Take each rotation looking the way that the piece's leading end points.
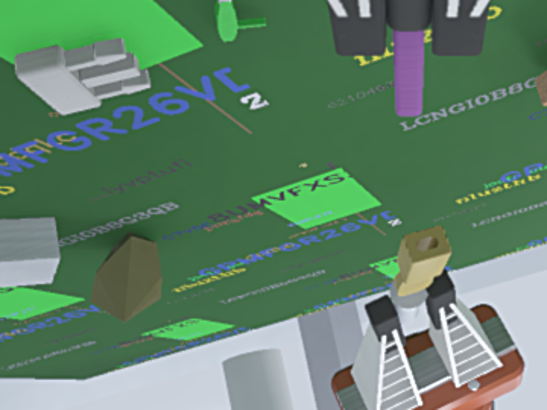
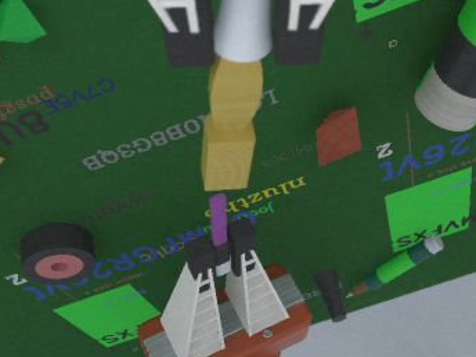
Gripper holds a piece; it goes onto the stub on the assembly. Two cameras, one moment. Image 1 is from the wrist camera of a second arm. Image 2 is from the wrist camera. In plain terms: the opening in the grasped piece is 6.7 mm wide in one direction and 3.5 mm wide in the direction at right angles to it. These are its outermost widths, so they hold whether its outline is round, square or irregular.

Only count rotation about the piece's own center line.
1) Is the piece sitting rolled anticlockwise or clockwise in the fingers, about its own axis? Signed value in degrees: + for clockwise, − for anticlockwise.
-8
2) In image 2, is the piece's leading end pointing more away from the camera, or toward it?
Away
